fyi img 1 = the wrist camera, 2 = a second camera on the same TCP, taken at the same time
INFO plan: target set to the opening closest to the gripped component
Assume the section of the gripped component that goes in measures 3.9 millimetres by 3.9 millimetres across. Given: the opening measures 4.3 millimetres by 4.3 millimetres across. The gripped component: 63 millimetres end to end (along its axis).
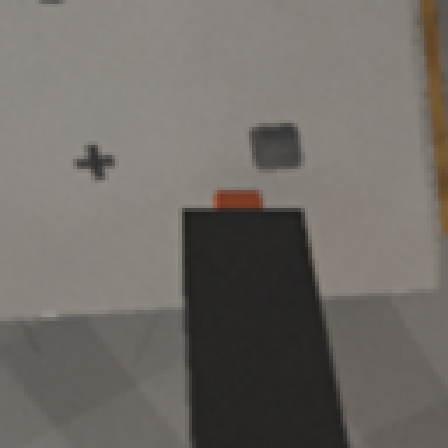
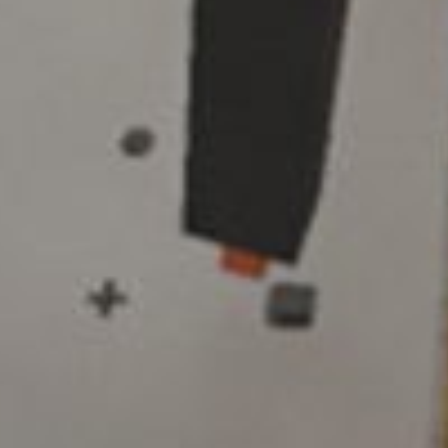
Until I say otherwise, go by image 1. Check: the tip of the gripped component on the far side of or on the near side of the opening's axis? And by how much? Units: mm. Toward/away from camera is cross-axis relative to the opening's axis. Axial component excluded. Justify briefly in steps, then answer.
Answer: Image 1: leading end at (237, 210), opening at (275, 147)
Image 2: leading end at (247, 257), opening at (290, 305)
Let g be the gap along the axis, d the offset away from image 1's camera, and s the offset to the right in image 1
s ≈ -2.1 mm
In image 1 it looks 5.6 mm out along the axis: 0.49 g + 0.87 d + 0.01 s = 5.6
In image 2 it looks 4.6 mm out along the axis: 0.49 g - 0.69 d - 0.54 s = 4.6
Solving: g = 9.0 mm, d = 1.4 mm
So: far side, 1.4 mm
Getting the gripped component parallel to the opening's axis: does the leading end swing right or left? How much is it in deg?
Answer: right, 9°
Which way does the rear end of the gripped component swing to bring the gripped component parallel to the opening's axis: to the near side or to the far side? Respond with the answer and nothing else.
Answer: far side
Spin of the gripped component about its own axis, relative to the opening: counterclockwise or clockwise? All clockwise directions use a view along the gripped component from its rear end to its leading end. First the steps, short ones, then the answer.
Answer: Across its leading end, its midline runs from (213, 210) to (260, 210)
Matched to the opening, that would run from (214, 214) to (260, 206)
So it's rolled about 11° clockwise
So: clockwise
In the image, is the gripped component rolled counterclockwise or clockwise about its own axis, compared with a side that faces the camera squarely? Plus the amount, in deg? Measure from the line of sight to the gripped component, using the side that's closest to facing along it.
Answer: clockwise, 7°
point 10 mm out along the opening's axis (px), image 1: (264, 208)
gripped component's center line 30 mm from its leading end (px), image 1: (263, 426)
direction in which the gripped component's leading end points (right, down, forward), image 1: [-0.13, -0.60, 0.79]
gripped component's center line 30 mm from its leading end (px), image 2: (270, 29)
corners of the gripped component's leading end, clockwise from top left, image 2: (232, 231), (277, 244), (263, 283), (217, 270)
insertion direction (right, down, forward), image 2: [0.09, 0.63, 0.77]
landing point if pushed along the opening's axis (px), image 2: (261, 310)
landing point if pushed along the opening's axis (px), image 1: (249, 155)
